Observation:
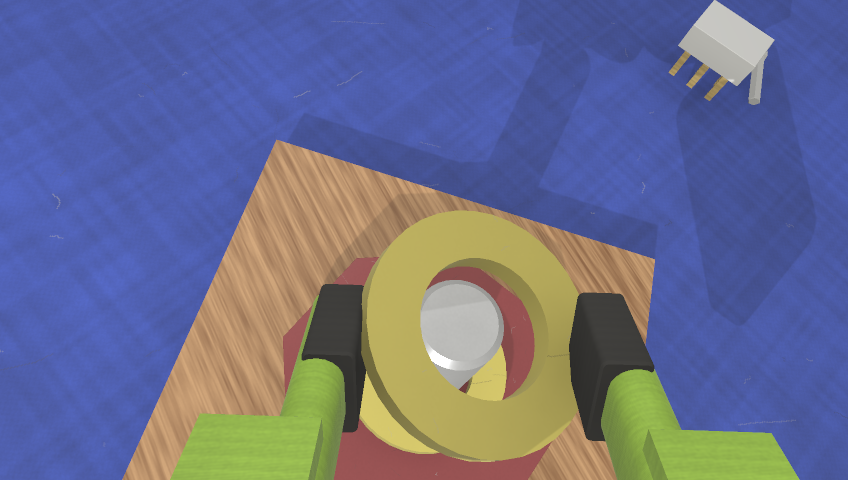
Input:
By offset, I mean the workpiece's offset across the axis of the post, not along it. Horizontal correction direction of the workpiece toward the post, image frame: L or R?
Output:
R
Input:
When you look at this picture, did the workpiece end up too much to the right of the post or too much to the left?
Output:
left
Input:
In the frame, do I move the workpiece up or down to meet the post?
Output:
up
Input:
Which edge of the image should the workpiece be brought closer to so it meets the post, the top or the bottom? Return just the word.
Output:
top
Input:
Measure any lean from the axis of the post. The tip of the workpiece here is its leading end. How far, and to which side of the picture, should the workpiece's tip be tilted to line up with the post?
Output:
15° to the right
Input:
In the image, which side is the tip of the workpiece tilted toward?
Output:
Left
